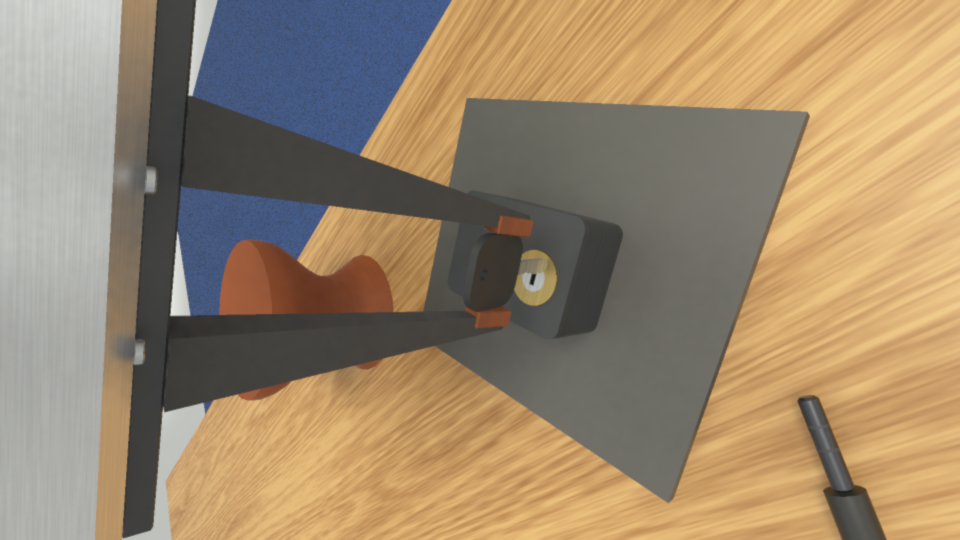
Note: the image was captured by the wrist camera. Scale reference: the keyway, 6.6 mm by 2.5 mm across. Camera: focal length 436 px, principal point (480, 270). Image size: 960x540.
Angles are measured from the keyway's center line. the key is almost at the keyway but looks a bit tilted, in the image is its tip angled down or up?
its tip is angled up.
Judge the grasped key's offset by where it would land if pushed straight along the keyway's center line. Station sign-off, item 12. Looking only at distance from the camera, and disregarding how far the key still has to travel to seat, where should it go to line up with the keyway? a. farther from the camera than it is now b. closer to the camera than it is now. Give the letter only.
a
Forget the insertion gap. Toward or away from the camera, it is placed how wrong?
Too much toward the camera
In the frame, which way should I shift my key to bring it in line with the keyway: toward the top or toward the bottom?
bottom
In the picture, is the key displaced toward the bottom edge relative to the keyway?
No
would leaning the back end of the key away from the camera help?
yes
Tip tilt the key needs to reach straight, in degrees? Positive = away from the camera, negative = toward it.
-7°
